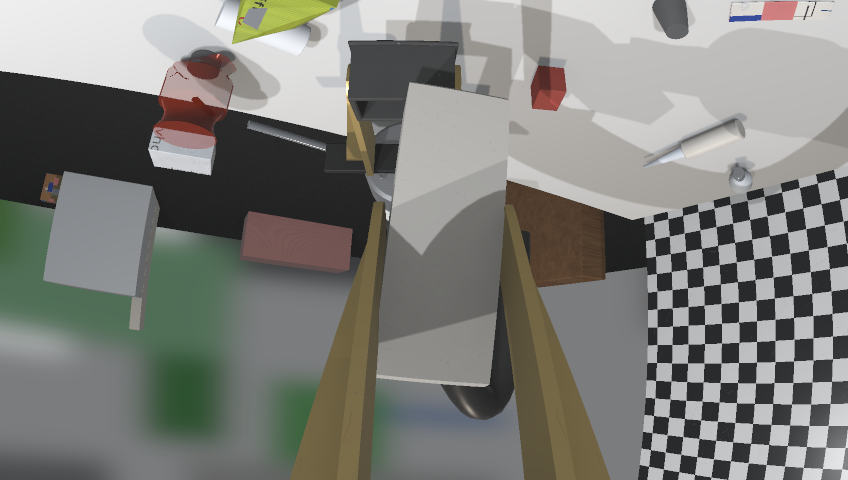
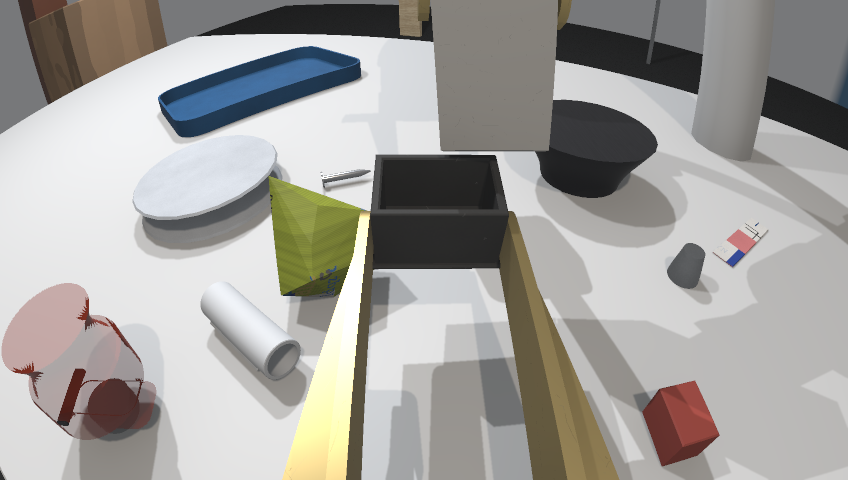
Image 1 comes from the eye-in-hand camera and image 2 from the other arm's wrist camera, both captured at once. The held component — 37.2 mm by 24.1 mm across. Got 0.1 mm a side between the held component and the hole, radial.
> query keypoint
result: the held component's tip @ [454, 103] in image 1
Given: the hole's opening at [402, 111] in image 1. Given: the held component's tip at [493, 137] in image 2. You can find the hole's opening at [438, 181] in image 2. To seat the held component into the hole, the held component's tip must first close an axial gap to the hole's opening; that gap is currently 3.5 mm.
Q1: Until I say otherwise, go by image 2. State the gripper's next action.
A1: Tilt the held component's back end 7 degrees right and 8 degrees to the near side, pivoting on its leading end. Turn it 6 degrees counterclockwise, as seen from its back end. Move the held component 17.2 mm left and 24.1 mm to the near side. Then push it straight in.

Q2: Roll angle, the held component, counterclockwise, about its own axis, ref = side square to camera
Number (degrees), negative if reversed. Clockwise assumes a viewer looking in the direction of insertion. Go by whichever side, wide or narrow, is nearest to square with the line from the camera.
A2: 3

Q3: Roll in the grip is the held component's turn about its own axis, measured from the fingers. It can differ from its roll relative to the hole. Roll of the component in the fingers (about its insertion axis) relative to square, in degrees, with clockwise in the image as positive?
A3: 6°

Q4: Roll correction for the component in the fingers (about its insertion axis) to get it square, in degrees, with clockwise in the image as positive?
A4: -6°

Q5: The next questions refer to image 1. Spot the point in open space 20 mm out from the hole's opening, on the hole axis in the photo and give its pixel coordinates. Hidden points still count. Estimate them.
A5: [400, 155]

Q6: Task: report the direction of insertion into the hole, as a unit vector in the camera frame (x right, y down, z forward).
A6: [0.02, -1.00, 0.04]

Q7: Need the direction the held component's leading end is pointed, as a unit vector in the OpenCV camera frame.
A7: [0.11, -0.97, 0.20]

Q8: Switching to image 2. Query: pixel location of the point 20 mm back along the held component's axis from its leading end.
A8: [493, 86]

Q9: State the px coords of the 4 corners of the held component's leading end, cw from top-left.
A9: [446, 124], [536, 124], [544, 151], [444, 151]

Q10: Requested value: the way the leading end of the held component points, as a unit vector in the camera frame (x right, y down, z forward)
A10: [0.07, 0.76, 0.65]

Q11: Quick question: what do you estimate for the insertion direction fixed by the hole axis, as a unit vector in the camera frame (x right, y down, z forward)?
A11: [-0.02, 0.65, 0.76]

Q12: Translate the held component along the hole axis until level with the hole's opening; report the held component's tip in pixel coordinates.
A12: [492, 144]

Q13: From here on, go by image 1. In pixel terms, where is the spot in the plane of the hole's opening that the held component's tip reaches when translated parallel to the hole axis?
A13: [454, 95]

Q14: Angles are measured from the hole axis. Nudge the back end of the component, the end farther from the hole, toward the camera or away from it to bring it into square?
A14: Away from it

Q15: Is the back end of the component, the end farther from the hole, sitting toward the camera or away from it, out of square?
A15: Toward the camera
